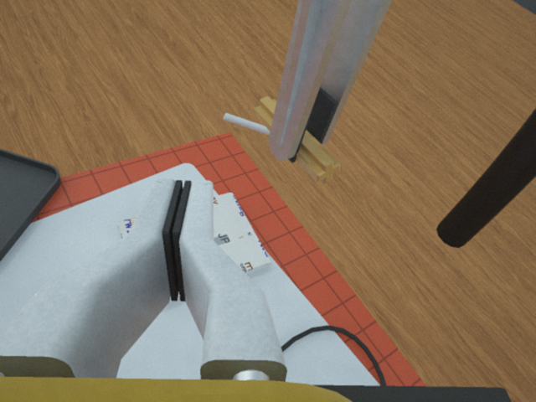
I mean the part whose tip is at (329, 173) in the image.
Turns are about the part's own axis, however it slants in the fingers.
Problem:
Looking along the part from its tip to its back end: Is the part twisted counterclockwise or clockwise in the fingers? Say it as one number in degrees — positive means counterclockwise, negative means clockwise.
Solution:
16
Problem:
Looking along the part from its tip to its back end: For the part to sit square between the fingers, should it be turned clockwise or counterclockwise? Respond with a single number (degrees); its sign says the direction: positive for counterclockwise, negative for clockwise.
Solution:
-16
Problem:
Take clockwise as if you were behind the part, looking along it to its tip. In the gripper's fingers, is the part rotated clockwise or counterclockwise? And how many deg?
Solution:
16° clockwise
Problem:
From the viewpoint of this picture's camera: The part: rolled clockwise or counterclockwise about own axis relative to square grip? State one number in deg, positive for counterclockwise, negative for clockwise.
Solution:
16
